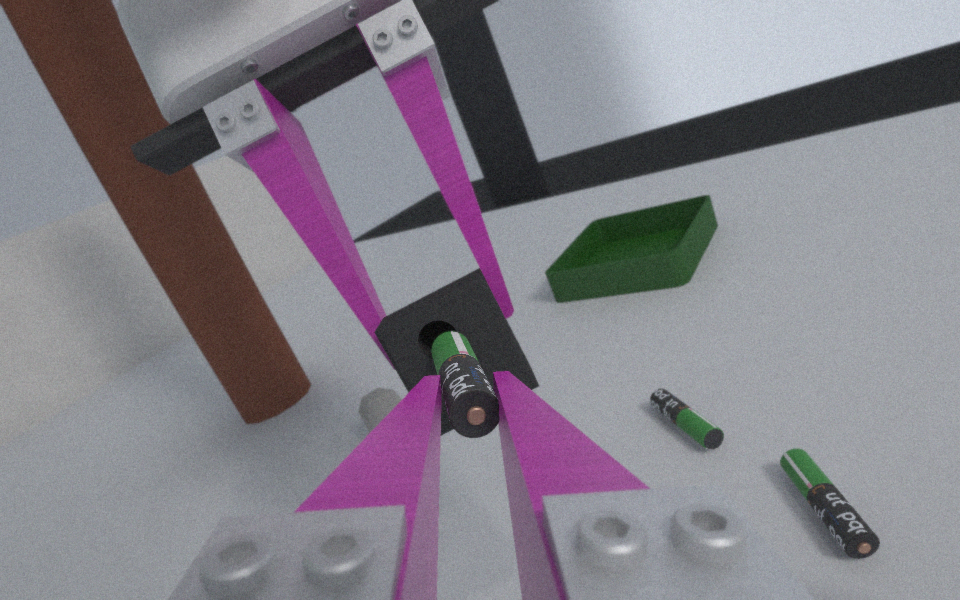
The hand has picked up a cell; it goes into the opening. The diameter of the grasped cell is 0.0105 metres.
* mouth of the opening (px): [438, 340]
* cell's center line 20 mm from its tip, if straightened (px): [449, 370]
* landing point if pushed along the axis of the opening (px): [450, 347]
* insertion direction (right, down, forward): [-0.04, -0.17, 0.99]
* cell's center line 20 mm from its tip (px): [460, 374]
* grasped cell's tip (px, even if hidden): [450, 349]

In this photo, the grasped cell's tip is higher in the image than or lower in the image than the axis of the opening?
lower

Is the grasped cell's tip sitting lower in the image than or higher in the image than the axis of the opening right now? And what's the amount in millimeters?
2 mm lower

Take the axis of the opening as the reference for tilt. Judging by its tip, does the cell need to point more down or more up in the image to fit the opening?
down

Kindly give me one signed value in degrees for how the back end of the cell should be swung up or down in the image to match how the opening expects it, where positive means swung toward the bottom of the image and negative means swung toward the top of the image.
-3°
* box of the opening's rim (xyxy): [418, 320, 458, 359]
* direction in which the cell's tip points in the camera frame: [-0.16, -0.21, 0.96]

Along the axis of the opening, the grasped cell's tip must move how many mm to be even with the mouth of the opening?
Hard to tell from nearly end-on: probably 0 to 9 mm. A look from the side would help.
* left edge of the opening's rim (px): [418, 340]
